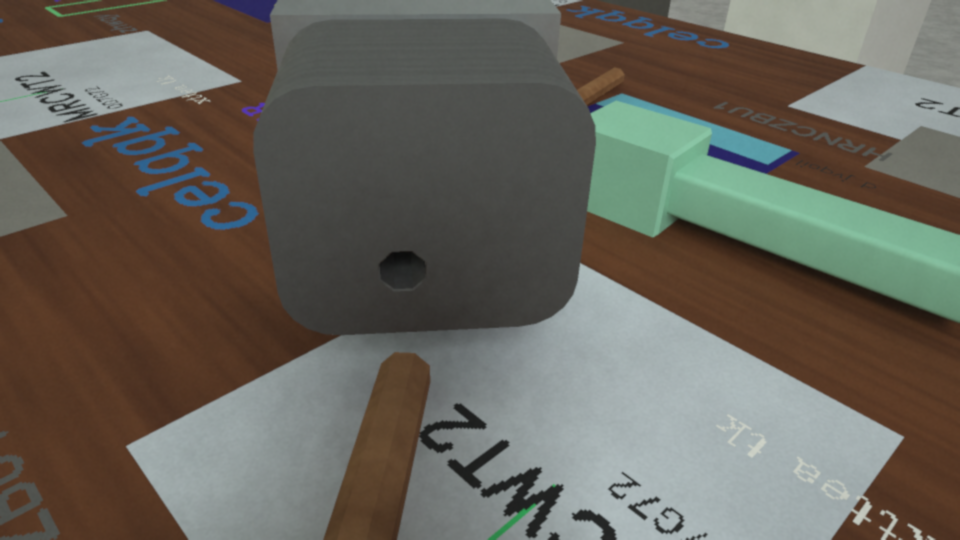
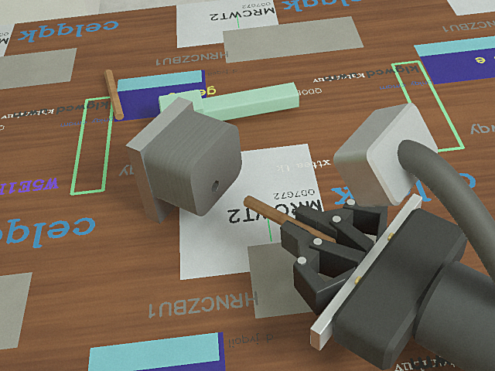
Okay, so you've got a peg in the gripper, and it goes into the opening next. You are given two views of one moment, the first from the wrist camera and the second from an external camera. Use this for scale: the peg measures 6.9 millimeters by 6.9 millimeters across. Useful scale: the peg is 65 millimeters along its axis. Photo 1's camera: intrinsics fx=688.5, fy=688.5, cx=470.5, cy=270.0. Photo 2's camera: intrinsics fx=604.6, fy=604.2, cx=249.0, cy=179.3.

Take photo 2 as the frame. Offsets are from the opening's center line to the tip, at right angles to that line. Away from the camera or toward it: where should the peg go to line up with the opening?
Toward it
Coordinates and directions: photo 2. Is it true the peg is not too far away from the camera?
No
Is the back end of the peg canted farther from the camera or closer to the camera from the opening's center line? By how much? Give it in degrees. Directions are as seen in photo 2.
11 degrees closer
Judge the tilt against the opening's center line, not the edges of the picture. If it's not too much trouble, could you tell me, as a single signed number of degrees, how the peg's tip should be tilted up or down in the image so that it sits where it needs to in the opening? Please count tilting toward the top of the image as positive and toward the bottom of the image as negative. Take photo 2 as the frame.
-4°
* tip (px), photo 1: (406, 371)
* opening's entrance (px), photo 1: (402, 271)
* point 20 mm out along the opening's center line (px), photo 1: (405, 349)
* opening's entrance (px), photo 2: (215, 186)
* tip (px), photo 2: (246, 200)
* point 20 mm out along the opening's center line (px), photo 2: (242, 197)
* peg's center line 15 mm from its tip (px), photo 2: (265, 210)
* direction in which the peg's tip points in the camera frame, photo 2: [-0.72, -0.36, 0.59]
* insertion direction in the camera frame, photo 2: [-0.84, -0.33, 0.42]
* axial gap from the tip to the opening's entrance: 23 mm
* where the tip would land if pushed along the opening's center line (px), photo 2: (215, 187)
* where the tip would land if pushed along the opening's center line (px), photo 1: (403, 276)
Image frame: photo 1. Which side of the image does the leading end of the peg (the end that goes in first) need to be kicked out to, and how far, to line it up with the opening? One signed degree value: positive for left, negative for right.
10°
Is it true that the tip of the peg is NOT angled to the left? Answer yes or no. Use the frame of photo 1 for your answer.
yes
